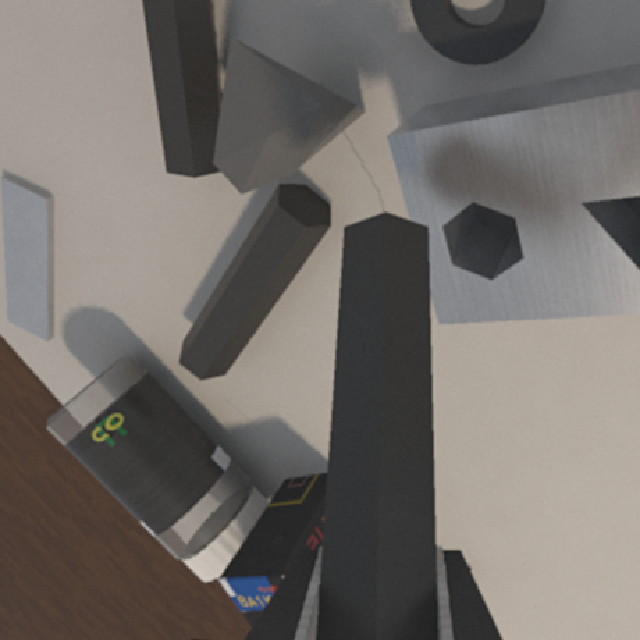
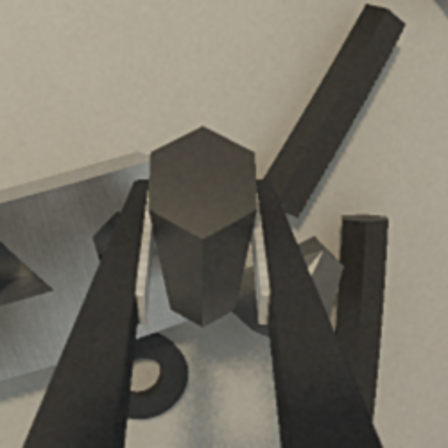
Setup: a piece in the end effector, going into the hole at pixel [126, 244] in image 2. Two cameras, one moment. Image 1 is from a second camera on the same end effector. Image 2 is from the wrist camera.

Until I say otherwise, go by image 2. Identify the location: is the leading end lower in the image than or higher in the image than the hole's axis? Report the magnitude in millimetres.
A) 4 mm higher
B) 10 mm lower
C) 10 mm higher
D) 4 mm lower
B
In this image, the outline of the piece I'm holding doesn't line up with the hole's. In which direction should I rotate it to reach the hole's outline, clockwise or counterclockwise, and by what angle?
Counterclockwise, 20°.
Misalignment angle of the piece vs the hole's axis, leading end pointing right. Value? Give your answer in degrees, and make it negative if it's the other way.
17
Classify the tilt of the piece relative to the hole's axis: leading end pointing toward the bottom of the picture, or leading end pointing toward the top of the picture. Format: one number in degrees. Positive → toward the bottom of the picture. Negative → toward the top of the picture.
28
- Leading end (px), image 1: [386, 240]
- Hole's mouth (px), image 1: [482, 242]
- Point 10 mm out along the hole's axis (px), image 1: [472, 260]
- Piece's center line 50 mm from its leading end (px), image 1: [381, 482]
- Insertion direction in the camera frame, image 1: [0.33, -0.42, 0.84]
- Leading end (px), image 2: [202, 292]
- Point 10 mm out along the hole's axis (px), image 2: [134, 251]
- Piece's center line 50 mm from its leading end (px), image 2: [202, 239]
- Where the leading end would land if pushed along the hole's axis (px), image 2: [175, 272]
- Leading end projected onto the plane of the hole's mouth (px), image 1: [423, 197]
